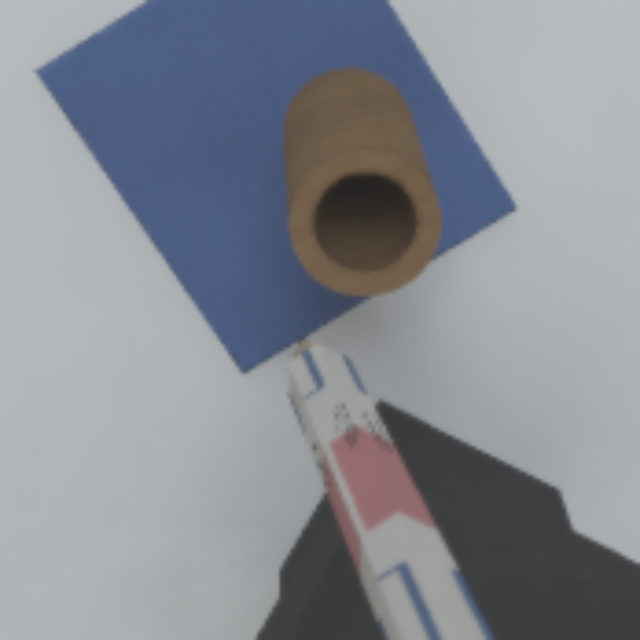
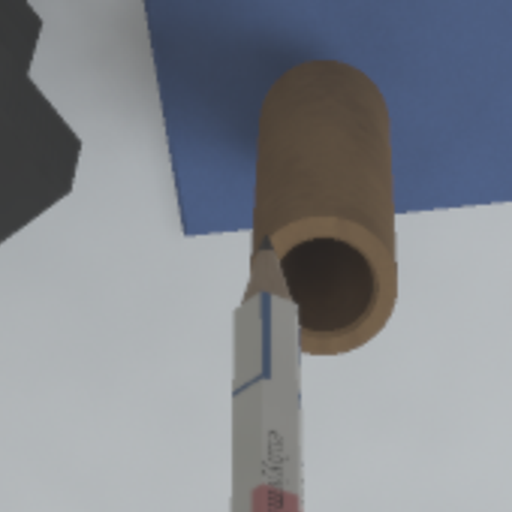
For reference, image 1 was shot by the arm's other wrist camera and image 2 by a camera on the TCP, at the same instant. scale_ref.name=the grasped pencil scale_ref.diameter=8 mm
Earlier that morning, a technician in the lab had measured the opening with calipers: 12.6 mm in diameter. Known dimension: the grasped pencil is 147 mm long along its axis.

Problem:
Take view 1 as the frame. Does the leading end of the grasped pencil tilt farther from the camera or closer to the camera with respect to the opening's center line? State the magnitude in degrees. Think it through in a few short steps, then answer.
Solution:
Leading end at x=302, y=341
50 mm back along its center line: x=357, y=463
If it were straight, that would be at x=314, y=497
The difference has a component of 27.0 px closer to the camera
At about 9.4 px/mm, that's 27.0 / 9.4 = 2.9 mm
Its rear end leans asin(2.9 / 50) = 3° that way, so its leading end points farther from the camera
Answer: farther, 3 deg
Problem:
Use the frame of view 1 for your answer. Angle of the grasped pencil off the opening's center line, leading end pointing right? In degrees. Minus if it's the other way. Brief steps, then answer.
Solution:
Leading end at x=302, y=341
50 mm back along its center line: x=357, y=463
If it were straight, that would be at x=314, y=497
The difference has a component of 47.4 px right
At about 10.15 px/mm, that's 47.4 / 10.15 = 4.7 mm
Its rear end leans asin(4.7 / 50) = 5° that way, so its leading end points left
Answer: -5
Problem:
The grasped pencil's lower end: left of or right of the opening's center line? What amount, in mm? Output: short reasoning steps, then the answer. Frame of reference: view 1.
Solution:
Leading end at x=302, y=341, opening at x=365, y=224
Gap along the axis ≈ 11.9 mm
Pushed straight in, it lands at x=300, y=311
Its miss has a component of 76.2 px left
Scale that way ≈ 8.17 px/mm
Offset = 76.2 / 8.17 = 9.3 mm
Answer: left, 9.3 mm
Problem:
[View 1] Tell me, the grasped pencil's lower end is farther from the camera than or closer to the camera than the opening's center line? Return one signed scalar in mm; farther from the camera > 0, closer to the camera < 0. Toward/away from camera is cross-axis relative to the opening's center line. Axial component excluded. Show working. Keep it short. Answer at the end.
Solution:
View 1: leading end at x=302, y=341, opening at x=365, y=224
View 2: leading end at x=266, y=238, opening at x=323, y=287
Let g be the gap along the axis, d the offset away from view 1's camera, and s the offset to the right in view 1
s ≈ -9.3 mm
In view 1 it looks 12.3 mm out along the axis: 0.27 g + 0.96 d + 0.06 s = 12.3
In view 2 it looks -5.4 mm out along the axis: 0.45 g - 0.28 d + 0.85 s = -5.4
Solving: g = 11.8 mm, d = 10.1 mm
Answer: +10.1
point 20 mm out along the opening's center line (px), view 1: x=374, y=270
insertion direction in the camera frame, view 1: [-0.08, -0.31, 0.95]
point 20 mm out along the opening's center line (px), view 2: x=322, y=367
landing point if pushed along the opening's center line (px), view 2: x=268, y=194
